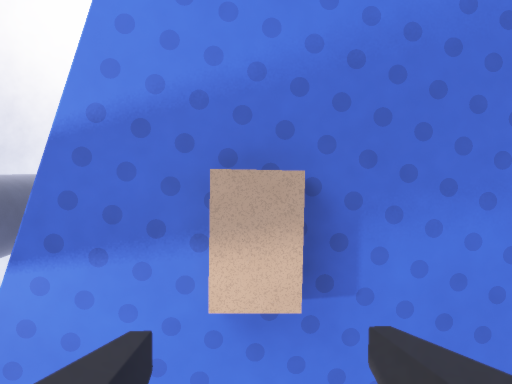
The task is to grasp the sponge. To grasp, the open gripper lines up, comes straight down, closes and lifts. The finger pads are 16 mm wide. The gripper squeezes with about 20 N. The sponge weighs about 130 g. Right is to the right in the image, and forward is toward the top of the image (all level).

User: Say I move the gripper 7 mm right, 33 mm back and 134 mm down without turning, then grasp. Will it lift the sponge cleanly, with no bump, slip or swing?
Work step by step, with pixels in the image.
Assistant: Open fingertips: [203, 307] and [313, 305]
Their height above the table: 8 mm
Way in: clear.
The fingers overlap it by 19 mm from their tips.
Width at the pads: 62 mm
Once gripped, the pads press on it head-on.
Weight: about 130 g
Center of mass: [255, 238], 48 mm horizontally from the middle of where it's gripped
The pads can hold that.
Answer: Yes

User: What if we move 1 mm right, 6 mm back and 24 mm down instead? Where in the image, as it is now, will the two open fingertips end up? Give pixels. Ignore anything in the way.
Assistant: [166, 337] and [350, 333]

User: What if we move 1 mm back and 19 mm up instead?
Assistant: [139, 380] and [388, 374]
